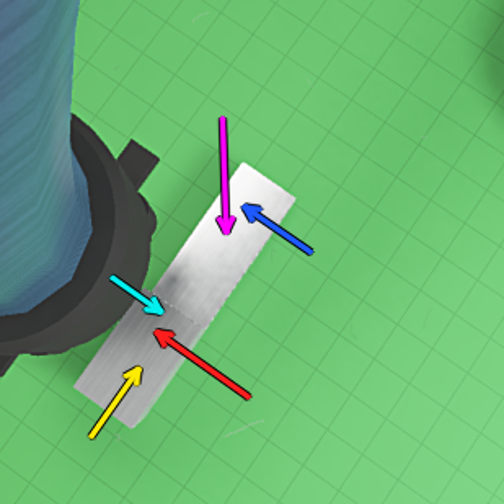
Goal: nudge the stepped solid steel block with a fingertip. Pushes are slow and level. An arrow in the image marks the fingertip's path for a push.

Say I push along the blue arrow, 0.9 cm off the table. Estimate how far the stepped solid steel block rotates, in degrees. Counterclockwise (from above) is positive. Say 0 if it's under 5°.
16
